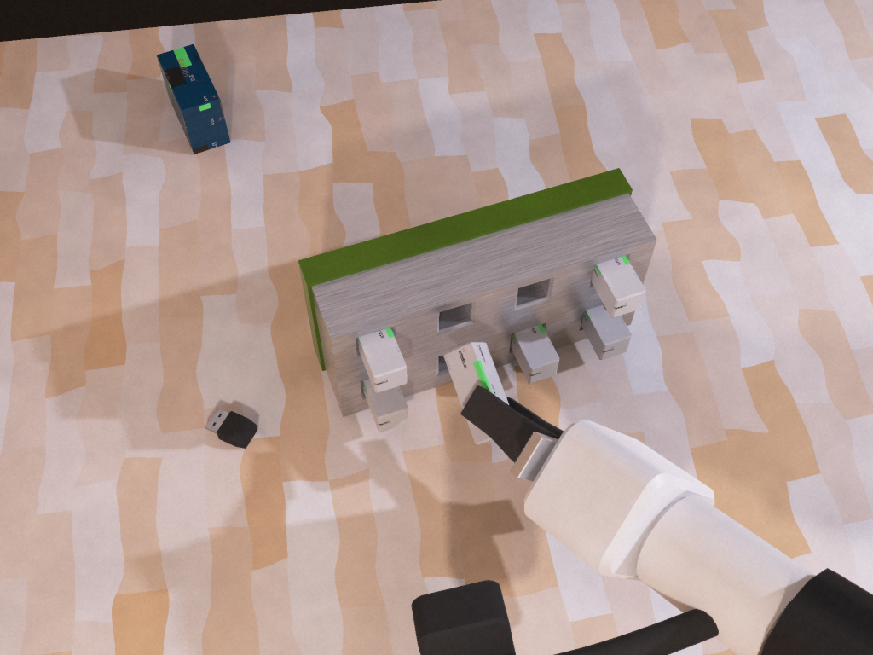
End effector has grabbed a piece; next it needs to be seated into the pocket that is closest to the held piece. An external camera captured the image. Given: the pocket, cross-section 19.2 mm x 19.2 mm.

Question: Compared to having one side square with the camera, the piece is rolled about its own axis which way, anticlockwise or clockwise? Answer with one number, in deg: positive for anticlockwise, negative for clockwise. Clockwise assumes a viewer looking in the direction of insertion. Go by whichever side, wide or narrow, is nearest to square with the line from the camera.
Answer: 25.0
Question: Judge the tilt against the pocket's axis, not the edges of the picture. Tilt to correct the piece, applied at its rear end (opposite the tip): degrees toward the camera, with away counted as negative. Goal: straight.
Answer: 18.4°
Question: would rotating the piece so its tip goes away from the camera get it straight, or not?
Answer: yes
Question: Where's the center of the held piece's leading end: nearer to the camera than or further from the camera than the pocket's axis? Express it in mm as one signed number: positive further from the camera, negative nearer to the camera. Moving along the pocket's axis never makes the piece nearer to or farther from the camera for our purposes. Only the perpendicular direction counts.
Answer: 3
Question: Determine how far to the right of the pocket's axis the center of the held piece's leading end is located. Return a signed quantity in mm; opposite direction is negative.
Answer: -3
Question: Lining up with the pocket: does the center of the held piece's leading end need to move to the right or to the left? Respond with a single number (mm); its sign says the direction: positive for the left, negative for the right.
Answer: -3
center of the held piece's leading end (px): (464, 347)
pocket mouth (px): (456, 318)
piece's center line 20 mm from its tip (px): (476, 381)
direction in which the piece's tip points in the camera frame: [-0.33, -0.92, 0.20]
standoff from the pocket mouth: 17 mm
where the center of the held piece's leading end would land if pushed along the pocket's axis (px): (453, 322)
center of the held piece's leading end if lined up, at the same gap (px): (467, 343)
